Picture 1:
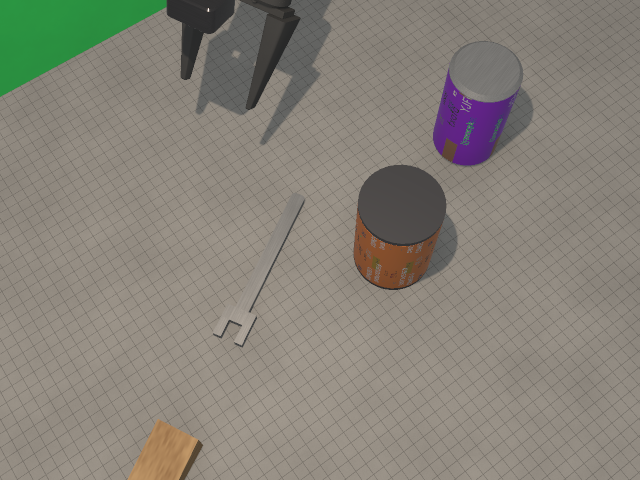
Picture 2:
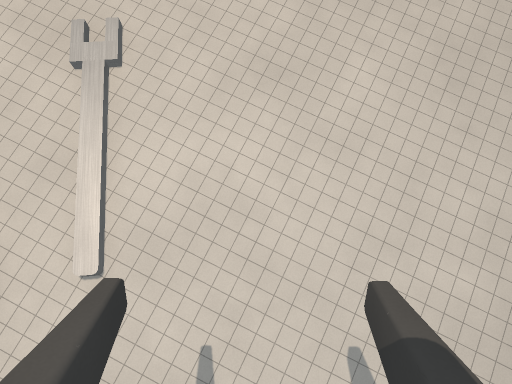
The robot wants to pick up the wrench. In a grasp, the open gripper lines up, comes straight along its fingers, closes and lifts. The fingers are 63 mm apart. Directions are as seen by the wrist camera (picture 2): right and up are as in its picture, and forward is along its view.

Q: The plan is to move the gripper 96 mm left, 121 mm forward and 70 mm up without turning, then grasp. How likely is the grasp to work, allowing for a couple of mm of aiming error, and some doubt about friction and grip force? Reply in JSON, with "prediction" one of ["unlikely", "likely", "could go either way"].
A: {"prediction": "unlikely"}

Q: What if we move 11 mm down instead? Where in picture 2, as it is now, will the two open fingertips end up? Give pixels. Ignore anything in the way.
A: (123, 336) and (364, 338)

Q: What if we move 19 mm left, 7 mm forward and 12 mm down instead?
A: (65, 327) and (291, 329)

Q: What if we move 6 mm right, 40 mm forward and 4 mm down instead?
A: (180, 273) and (350, 275)

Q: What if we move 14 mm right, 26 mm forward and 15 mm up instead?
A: (194, 227) and (385, 229)

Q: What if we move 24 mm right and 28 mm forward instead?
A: (227, 269) and (412, 271)

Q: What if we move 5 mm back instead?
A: (119, 297) and (371, 300)
